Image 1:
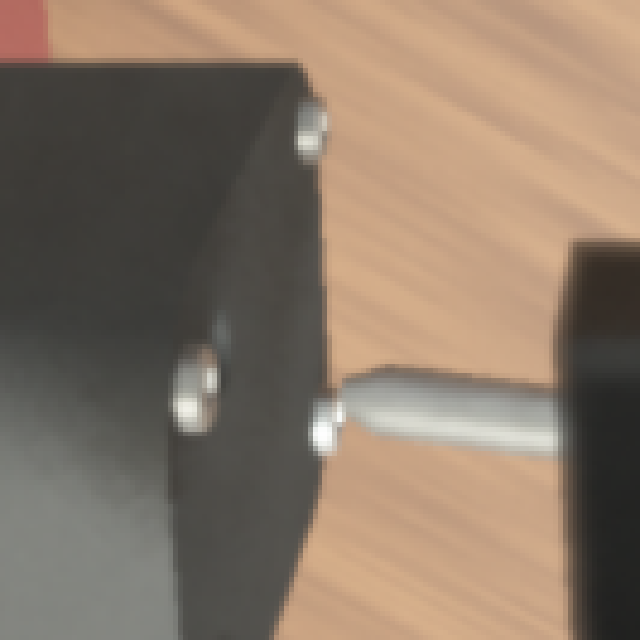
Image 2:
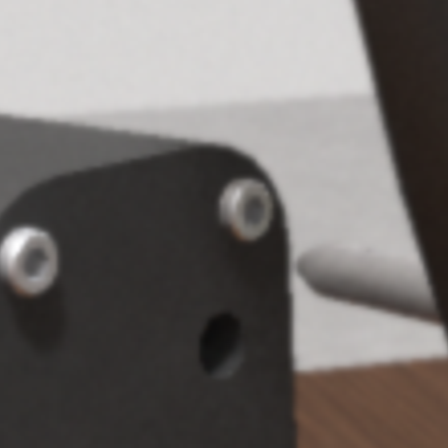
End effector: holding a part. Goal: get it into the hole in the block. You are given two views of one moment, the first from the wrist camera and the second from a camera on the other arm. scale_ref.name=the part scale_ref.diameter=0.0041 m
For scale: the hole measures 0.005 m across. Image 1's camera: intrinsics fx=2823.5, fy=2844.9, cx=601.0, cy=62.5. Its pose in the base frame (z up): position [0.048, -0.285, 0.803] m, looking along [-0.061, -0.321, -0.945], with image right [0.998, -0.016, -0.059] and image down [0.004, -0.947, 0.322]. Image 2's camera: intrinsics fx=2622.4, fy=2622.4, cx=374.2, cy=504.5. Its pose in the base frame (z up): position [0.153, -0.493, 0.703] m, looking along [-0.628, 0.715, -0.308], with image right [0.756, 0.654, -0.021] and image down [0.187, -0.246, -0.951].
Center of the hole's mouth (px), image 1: (221, 352)
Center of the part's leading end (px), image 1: (340, 395)
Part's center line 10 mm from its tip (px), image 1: (517, 418)
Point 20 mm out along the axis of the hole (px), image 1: (561, 355)
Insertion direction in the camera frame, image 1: [-1.00, 0.00, 0.06]
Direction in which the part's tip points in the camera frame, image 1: [-0.99, -0.13, 0.02]
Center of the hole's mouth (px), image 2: (222, 345)
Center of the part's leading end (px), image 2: (305, 264)
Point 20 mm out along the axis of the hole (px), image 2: (423, 386)
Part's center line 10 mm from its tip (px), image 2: (396, 285)
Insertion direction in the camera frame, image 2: [-0.76, -0.19, 0.63]
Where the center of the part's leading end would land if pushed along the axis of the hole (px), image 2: (226, 250)
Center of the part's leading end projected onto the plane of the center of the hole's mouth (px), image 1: (197, 393)

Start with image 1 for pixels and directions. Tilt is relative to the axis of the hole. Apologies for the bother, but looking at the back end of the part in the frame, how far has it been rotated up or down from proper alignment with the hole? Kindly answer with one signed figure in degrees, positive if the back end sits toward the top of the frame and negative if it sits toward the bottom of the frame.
-7°

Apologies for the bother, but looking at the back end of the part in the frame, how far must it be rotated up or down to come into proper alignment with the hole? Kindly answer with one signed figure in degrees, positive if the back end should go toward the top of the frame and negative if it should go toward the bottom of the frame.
+7°

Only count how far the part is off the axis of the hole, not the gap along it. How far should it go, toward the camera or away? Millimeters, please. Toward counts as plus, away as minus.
-6.9 mm

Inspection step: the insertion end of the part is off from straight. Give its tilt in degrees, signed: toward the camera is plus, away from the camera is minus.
3°

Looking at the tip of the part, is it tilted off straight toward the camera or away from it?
Toward

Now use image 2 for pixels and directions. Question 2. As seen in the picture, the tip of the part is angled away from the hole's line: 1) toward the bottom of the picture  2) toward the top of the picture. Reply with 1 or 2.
2

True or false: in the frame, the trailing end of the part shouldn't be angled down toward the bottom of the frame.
True

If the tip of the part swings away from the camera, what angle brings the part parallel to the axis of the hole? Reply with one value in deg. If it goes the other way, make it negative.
-7

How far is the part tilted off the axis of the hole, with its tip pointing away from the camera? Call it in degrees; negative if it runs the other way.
7
